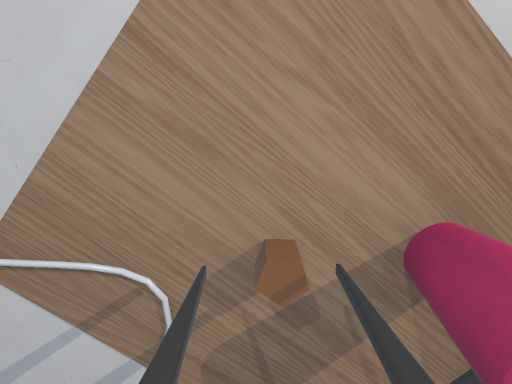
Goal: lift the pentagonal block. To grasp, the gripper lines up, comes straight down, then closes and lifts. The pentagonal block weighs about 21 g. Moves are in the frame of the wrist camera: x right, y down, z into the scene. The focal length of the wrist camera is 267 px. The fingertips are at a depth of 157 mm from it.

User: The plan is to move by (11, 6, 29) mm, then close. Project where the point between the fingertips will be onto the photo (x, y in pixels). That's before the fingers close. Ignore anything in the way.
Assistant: (284, 265)

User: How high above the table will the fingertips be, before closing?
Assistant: 10 mm

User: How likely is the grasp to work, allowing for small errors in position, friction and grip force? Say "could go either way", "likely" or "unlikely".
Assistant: likely

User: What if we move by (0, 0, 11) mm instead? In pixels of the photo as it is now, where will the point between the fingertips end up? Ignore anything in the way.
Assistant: (270, 264)

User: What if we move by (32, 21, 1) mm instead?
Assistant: (325, 303)
